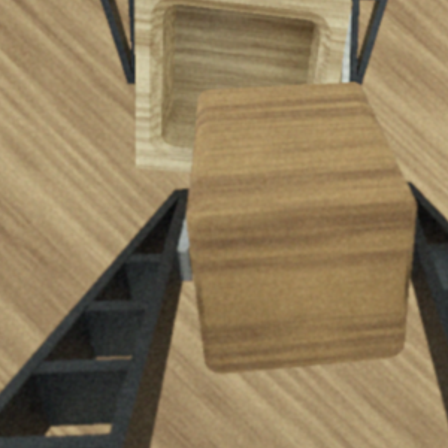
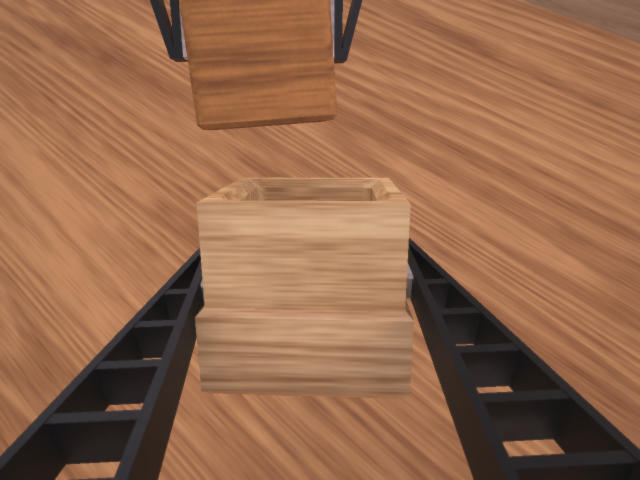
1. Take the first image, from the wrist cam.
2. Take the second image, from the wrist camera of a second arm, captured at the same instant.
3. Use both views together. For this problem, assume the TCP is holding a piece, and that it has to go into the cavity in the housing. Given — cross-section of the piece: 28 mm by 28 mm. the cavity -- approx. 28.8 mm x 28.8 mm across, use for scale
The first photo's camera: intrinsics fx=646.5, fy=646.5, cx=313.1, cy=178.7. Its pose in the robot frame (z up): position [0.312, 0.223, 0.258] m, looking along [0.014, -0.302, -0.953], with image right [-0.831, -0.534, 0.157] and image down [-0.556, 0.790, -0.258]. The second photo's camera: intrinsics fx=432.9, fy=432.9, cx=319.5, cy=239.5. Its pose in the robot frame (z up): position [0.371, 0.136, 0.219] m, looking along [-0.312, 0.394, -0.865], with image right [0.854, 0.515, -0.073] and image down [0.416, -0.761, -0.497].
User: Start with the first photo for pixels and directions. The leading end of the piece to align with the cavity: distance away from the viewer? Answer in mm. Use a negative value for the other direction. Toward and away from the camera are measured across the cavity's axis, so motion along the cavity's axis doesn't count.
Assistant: -7

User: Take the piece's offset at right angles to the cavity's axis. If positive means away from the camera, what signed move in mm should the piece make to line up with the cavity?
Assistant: -7 mm

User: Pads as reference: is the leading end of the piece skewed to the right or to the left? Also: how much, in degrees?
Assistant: Left, 4°

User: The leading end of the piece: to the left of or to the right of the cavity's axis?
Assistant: Right

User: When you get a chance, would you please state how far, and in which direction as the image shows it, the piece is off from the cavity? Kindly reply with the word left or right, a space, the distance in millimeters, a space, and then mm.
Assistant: right 9 mm

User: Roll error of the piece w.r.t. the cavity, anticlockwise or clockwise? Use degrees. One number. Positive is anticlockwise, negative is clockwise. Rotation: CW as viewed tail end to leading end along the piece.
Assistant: 8

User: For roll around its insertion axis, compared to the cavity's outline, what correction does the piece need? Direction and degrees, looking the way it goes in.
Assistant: Clockwise 8°

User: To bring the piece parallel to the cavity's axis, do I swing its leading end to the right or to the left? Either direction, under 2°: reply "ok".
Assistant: Right

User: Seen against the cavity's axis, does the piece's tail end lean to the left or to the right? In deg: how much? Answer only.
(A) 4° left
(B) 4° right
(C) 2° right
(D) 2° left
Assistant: B
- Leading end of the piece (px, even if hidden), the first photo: x=283, y=157
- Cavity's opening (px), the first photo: x=237, y=90
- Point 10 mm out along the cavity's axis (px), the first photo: x=234, y=111
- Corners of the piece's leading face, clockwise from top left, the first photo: x=202, y=93, x=358, y=84, x=354, y=213, x=216, y=223
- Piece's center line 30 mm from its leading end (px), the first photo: x=300, y=260
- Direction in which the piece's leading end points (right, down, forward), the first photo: [-0.11, -0.50, 0.86]
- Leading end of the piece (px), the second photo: x=269, y=125
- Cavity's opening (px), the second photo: x=310, y=187
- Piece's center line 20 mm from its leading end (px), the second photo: x=259, y=29
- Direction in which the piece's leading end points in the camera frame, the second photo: [0.08, 0.96, 0.25]
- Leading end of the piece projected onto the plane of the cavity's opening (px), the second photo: x=271, y=183
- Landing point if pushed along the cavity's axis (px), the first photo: x=283, y=125

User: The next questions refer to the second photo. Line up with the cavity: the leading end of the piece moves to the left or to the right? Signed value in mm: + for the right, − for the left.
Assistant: 9
